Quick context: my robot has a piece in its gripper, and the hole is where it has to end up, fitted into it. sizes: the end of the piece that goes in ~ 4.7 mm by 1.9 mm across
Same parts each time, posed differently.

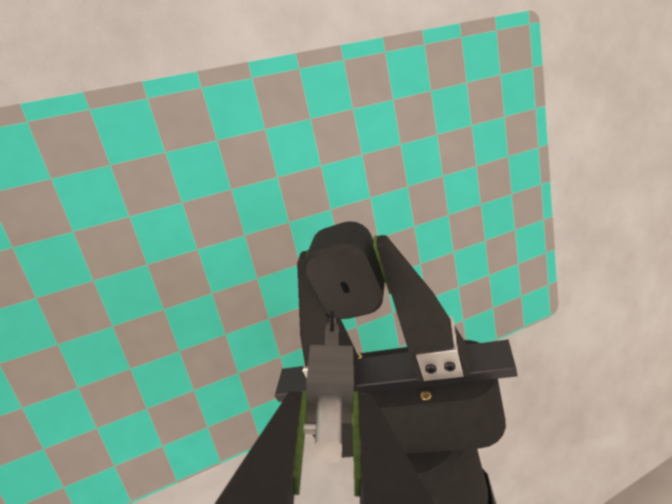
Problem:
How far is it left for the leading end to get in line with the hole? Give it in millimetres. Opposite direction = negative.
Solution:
-1

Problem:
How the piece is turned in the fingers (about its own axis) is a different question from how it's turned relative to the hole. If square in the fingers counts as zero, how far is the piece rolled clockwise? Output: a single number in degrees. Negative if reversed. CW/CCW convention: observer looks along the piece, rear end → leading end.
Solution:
0

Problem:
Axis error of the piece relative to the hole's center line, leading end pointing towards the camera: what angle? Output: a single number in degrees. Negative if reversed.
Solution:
-5
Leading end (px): [332, 322]
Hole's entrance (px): [345, 287]

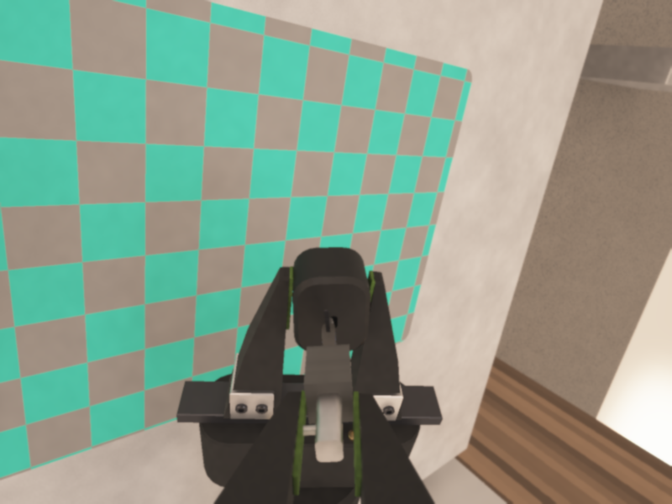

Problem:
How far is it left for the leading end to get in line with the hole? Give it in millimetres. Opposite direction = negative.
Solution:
-1

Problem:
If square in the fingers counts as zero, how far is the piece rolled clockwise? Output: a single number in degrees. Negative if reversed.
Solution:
-5

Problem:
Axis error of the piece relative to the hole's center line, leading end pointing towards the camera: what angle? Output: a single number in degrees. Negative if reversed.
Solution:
-5
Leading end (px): [330, 323]
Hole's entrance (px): [333, 322]

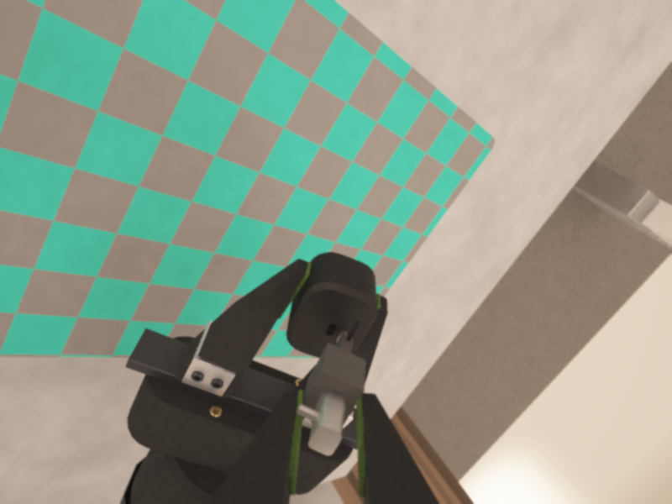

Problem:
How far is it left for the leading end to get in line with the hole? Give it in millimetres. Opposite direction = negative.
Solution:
4

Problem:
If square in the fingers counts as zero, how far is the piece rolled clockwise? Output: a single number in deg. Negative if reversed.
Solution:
25

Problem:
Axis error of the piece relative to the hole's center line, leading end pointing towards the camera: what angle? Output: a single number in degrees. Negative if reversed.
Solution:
-14
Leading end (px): [341, 336]
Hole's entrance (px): [331, 329]

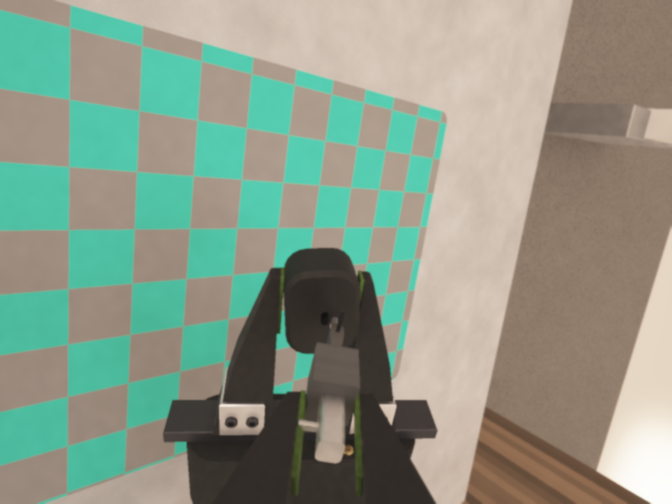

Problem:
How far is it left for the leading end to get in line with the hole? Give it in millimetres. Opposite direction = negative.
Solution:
3

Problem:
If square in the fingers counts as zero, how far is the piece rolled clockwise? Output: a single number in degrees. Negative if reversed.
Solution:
11

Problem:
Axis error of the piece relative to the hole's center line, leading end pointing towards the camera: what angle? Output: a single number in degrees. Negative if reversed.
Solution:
2
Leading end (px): [333, 322]
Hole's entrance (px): [324, 318]

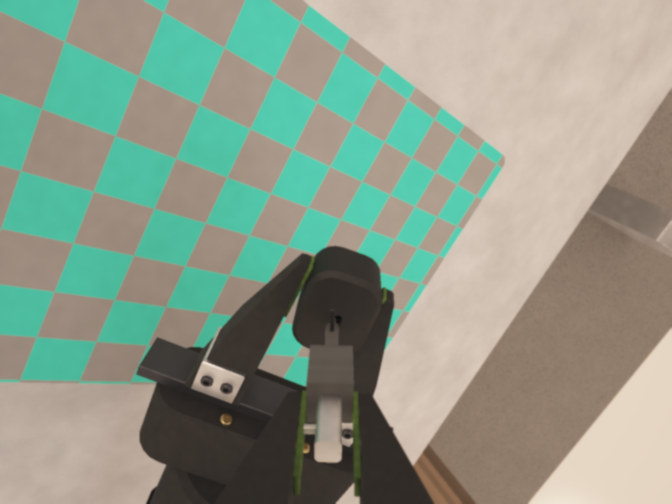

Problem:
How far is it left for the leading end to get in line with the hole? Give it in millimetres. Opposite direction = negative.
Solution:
-1

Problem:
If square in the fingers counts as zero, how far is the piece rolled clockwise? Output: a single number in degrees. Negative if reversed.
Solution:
0

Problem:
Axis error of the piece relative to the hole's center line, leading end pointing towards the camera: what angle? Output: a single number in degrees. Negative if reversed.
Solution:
1
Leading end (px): [332, 322]
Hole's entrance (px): [336, 321]

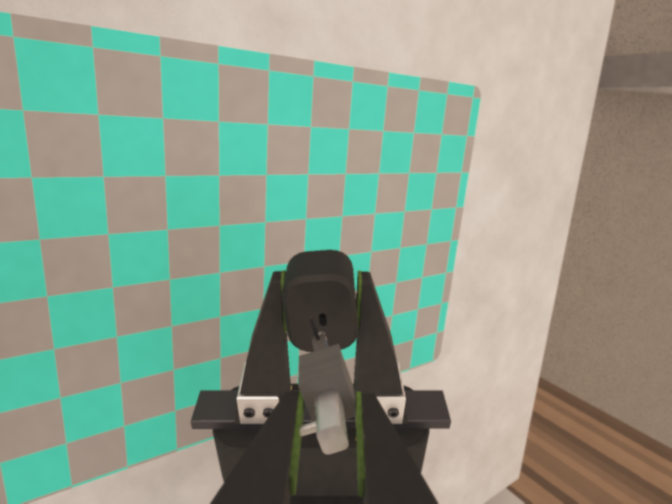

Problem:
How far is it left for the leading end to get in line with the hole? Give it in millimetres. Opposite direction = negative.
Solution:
0

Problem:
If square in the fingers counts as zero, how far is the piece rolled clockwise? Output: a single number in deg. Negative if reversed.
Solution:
-18

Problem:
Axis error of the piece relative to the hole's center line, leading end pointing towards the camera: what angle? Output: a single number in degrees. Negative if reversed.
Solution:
-11
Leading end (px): [322, 337]
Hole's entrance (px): [322, 319]
